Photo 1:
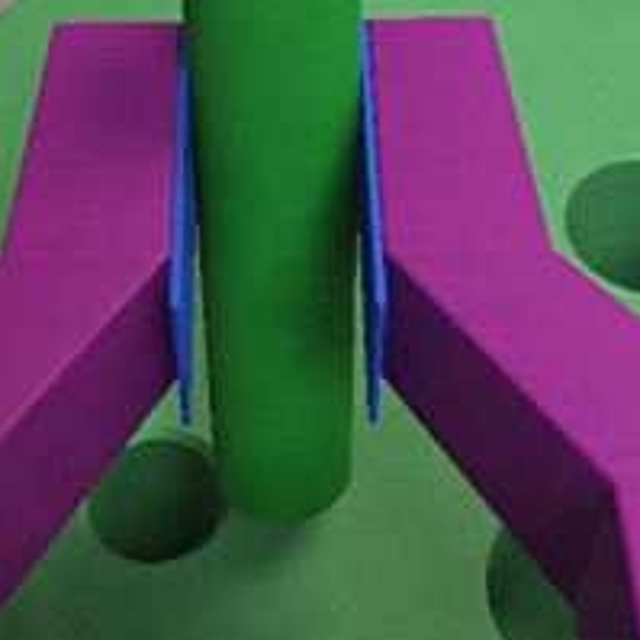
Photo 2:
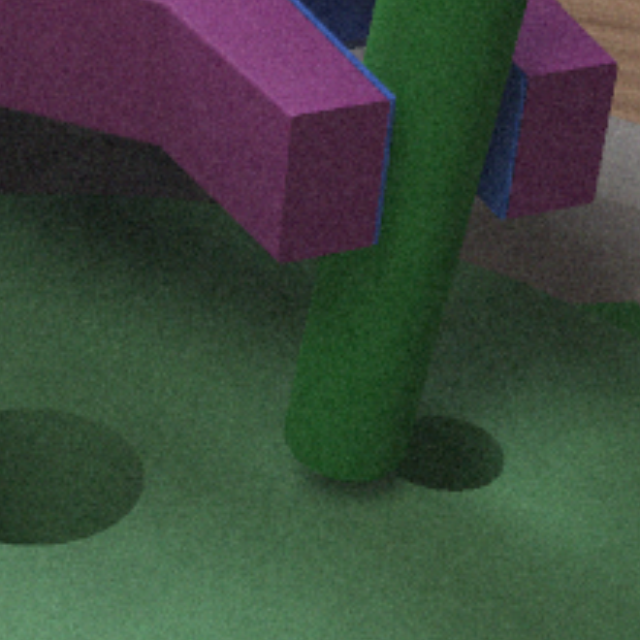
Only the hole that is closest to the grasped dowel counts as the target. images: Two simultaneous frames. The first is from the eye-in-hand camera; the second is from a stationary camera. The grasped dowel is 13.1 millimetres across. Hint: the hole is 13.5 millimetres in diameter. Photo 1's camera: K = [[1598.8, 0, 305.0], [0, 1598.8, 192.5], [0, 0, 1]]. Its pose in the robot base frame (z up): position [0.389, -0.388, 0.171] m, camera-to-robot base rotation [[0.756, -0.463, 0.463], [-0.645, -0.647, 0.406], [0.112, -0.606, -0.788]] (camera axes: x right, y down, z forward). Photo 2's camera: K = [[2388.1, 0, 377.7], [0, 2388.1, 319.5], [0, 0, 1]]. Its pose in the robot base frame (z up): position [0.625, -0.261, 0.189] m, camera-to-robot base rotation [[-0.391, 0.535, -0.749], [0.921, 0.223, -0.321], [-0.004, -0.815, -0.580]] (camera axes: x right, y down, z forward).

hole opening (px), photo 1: (154, 494)
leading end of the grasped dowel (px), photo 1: (282, 467)
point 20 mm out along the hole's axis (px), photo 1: (139, 385)
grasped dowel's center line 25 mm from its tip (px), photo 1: (278, 282)
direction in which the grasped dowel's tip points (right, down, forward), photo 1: [0.01, 0.74, 0.67]
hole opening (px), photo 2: (443, 447)
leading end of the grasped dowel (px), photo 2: (345, 436)
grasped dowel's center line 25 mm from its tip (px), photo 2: (389, 256)
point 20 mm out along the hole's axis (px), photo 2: (466, 292)
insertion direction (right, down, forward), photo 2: [-0.10, 0.83, 0.56]
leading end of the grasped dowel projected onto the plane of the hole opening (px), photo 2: (341, 472)
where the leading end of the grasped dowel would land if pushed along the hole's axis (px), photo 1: (283, 491)
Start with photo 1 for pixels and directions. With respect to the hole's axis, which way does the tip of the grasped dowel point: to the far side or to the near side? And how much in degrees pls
near side, 9 degrees
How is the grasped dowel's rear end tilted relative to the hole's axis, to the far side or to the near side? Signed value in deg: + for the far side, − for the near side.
+9
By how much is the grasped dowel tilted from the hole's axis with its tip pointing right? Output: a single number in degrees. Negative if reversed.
0
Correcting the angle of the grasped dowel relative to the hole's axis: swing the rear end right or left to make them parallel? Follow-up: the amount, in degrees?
0 degrees
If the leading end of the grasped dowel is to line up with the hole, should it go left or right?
left
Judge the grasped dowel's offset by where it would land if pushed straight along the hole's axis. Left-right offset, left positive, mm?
-12.5 mm
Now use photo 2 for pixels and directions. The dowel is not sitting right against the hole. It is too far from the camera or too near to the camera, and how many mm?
Too near to the camera, by 6.9 mm.
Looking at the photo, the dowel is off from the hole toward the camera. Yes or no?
Yes
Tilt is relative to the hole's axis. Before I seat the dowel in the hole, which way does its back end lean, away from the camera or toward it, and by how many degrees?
Toward the camera, by 7 degrees.
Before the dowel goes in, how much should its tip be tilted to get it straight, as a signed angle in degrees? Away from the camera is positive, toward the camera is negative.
-7°
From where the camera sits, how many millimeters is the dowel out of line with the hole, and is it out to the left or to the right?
10.5 mm, to the left
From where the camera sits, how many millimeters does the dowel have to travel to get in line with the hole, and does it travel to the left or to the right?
10.5 mm, to the right
